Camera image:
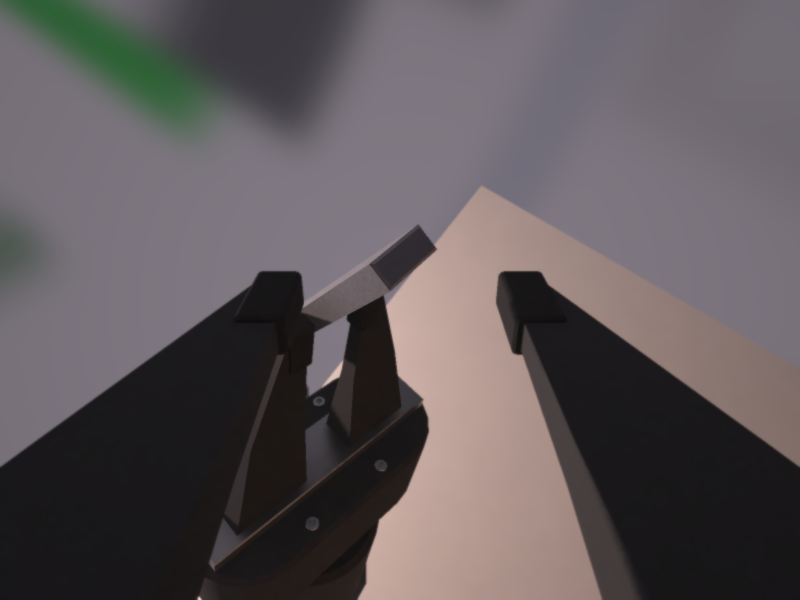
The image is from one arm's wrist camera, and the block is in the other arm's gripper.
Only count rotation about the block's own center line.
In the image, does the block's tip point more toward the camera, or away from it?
Toward
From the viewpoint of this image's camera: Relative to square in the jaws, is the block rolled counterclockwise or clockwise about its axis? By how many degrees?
9 degrees counterclockwise
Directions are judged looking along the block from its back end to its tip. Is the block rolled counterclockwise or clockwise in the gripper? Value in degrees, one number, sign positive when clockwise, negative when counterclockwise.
9
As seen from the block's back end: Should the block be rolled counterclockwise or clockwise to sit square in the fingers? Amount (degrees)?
9 degrees counterclockwise
